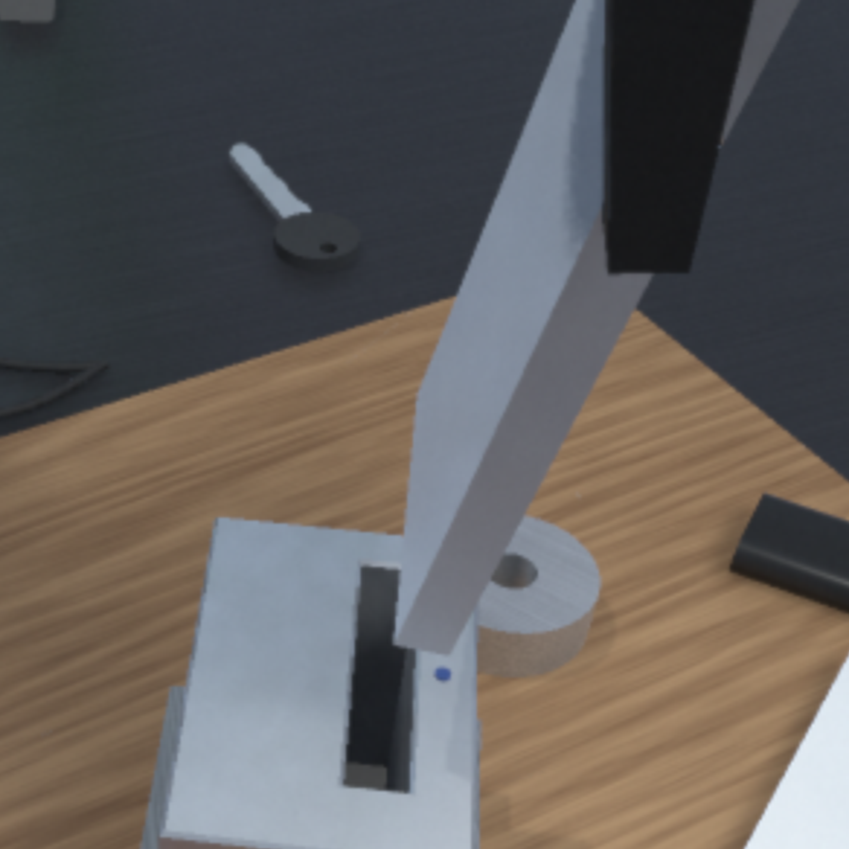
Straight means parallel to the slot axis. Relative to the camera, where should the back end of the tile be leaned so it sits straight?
Away from the camera
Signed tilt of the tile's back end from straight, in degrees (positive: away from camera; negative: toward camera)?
-10.9°
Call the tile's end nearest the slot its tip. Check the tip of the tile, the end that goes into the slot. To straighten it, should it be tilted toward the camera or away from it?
Toward the camera
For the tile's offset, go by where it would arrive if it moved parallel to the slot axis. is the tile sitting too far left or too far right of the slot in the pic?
too far right
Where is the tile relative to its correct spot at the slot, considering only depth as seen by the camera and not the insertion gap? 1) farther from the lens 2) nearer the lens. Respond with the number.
1
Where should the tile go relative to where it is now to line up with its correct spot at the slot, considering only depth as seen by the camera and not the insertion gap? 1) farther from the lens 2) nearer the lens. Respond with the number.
2
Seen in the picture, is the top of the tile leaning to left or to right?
right
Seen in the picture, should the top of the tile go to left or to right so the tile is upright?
left
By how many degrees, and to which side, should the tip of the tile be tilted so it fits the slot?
9.3° to the right
